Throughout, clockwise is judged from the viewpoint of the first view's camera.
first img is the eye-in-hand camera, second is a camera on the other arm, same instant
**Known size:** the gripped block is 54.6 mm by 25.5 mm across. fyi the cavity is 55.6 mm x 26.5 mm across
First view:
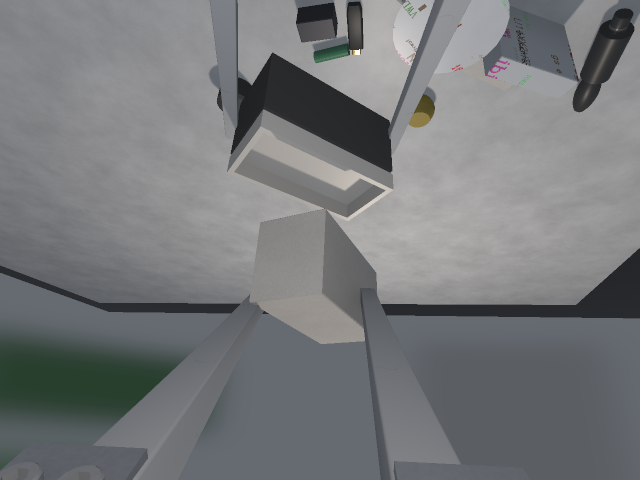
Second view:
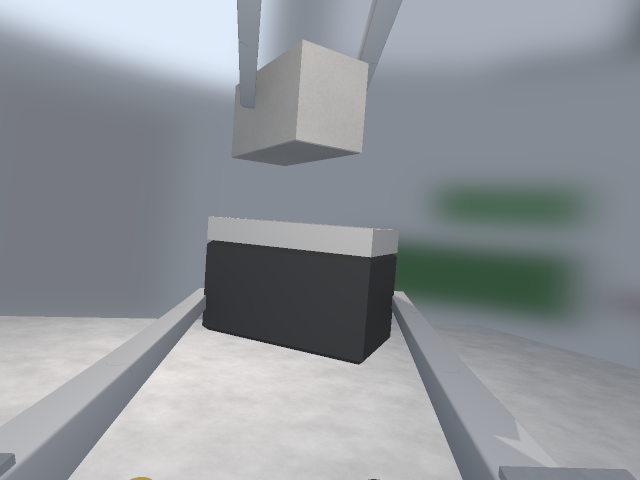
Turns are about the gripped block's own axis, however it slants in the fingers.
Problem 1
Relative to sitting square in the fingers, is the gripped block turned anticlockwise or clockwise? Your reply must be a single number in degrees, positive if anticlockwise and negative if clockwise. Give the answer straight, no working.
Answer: 22
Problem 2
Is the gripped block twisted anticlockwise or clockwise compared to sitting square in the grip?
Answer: anticlockwise
